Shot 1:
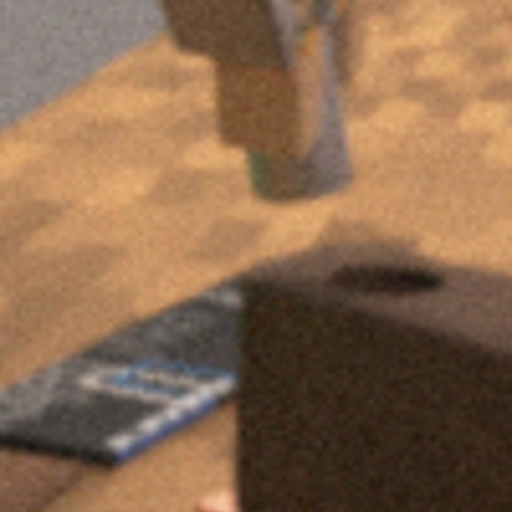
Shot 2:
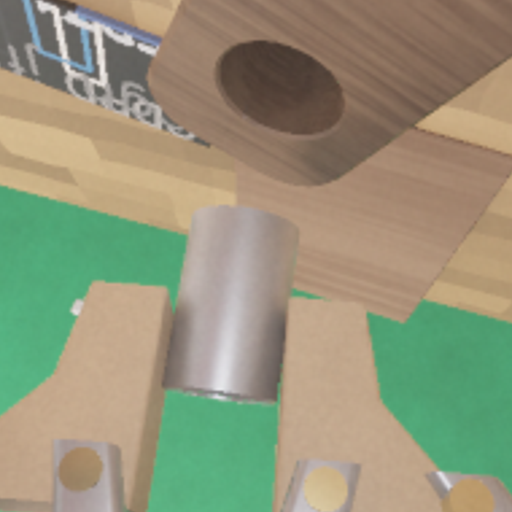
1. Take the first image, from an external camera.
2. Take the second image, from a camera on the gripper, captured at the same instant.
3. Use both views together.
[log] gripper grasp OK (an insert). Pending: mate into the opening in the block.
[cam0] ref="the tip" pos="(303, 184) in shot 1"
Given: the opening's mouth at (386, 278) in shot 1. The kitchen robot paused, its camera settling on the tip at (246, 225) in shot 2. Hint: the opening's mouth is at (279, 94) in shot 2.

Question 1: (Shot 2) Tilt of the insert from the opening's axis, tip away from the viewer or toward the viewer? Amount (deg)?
Toward, 7°
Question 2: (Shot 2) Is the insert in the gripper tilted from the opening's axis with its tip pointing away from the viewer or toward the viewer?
Toward
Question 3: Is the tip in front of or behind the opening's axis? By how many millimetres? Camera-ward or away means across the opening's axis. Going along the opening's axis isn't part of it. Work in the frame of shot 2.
Behind, 12.8 mm
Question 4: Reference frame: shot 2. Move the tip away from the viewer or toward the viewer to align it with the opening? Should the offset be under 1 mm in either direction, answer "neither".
Toward
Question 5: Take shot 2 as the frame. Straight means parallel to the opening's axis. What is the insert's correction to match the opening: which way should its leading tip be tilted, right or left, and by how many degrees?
Right, 12 degrees
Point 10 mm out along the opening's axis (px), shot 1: (388, 211)
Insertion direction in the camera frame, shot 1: [-0.03, 0.99, 0.16]
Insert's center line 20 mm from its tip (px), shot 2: (223, 369)
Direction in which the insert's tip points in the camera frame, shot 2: [0.14, -0.96, 0.23]
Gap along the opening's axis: 12.6 mm
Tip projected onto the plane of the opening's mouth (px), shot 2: (274, 152)
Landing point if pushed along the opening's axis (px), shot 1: (300, 268)
